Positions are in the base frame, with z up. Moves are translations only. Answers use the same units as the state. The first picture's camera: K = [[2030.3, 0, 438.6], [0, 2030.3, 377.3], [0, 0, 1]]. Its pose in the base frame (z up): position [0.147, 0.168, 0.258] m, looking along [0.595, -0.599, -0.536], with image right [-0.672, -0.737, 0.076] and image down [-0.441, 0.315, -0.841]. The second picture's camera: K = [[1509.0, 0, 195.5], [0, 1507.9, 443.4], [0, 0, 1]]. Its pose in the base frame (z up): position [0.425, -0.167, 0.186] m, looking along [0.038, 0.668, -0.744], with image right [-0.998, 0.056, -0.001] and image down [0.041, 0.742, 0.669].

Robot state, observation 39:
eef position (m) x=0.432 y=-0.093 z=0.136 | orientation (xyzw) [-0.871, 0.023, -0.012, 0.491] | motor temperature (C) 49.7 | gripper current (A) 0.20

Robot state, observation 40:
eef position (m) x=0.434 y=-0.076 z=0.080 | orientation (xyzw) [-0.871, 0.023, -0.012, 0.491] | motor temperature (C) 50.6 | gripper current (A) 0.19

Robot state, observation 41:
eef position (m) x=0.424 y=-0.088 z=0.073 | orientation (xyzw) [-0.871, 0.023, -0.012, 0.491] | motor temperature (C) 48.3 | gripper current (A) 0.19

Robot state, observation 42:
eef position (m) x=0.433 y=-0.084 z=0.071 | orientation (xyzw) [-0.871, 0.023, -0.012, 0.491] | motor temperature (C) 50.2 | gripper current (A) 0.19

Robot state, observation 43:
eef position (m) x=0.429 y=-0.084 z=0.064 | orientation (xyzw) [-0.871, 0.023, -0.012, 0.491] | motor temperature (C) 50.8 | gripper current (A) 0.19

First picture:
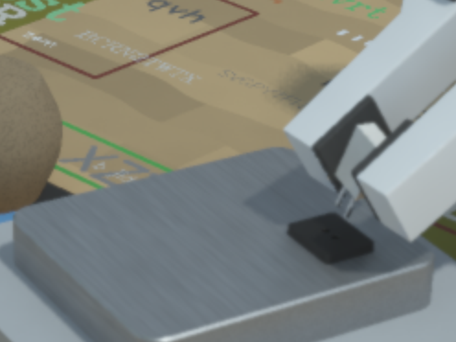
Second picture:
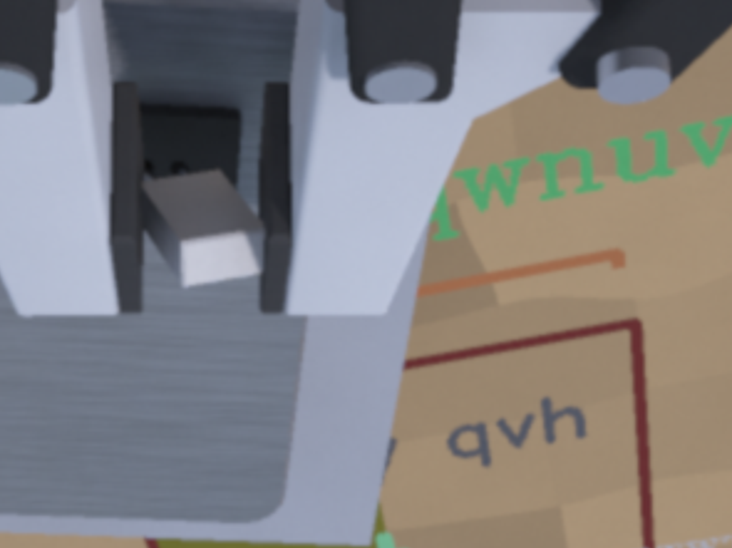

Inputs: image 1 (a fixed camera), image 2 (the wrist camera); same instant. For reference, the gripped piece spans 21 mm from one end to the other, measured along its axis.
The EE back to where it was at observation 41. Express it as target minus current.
x=-0.005 y=-0.004 z=0.009
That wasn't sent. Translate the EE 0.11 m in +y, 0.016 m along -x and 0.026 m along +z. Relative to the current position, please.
x=-0.016 y=0.110 z=0.026
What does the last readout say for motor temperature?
50.8 C
